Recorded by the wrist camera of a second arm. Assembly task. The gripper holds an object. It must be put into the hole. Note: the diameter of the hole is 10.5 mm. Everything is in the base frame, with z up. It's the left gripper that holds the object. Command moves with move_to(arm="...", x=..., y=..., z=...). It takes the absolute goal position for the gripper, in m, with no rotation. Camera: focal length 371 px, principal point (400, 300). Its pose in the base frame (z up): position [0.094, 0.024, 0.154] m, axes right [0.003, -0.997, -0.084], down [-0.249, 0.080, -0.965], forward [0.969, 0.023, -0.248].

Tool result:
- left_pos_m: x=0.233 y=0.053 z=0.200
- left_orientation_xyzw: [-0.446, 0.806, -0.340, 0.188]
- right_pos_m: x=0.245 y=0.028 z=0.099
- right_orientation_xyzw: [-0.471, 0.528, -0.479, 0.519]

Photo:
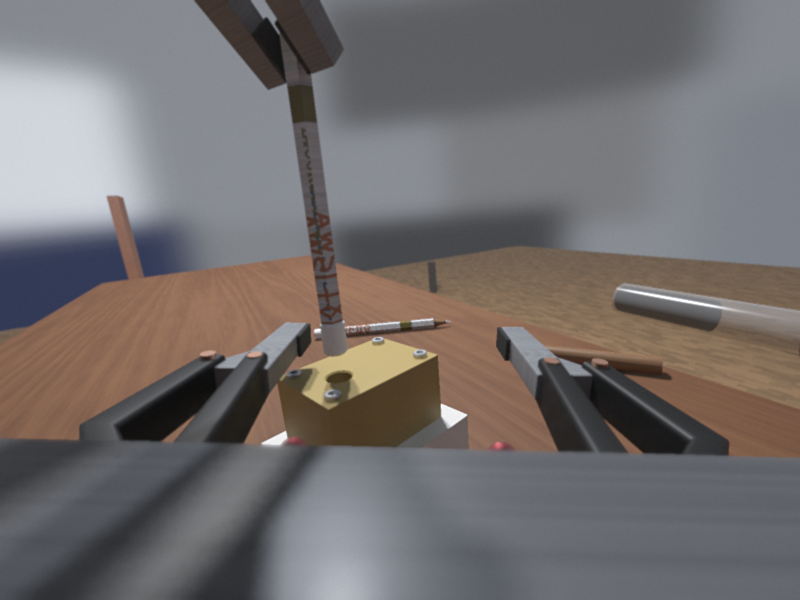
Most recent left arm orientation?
[-0.446, 0.806, -0.340, 0.188]
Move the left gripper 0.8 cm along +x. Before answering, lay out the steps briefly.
Now at x=0.233 y=0.053 z=0.200
Move by x=0.008 y=0.000 z=0.000
x: 0.233 + 0.008 = 0.241
y: 0.053 + 0.000 = 0.053
z: 0.200 + 0.000 = 0.200
Answer: move_to(arm="left", x=0.241, y=0.053, z=0.200)
